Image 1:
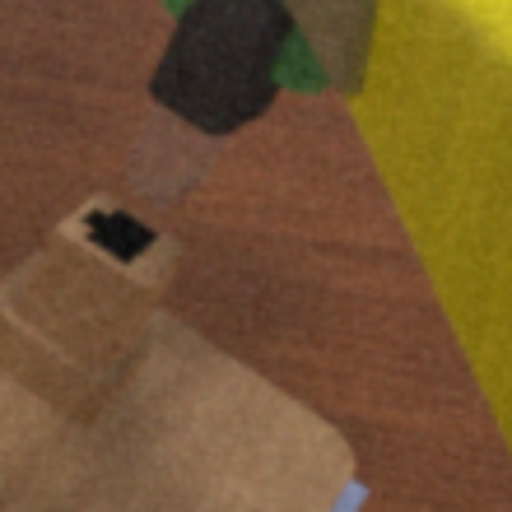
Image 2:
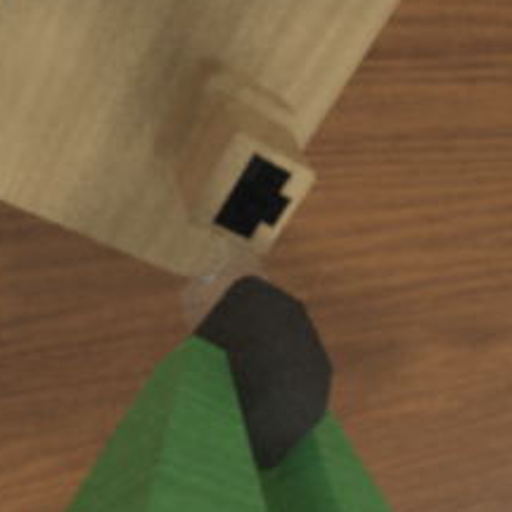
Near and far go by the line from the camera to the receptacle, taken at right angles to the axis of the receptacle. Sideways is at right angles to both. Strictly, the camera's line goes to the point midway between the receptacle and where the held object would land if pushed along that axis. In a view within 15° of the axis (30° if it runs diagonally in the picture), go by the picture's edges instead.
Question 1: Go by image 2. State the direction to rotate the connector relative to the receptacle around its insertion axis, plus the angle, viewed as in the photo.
counterclockwise, 5.7°
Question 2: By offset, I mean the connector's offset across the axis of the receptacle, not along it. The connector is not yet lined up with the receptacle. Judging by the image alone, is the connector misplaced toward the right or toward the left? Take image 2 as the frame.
Toward the left
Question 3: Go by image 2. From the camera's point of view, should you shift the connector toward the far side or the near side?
The near side
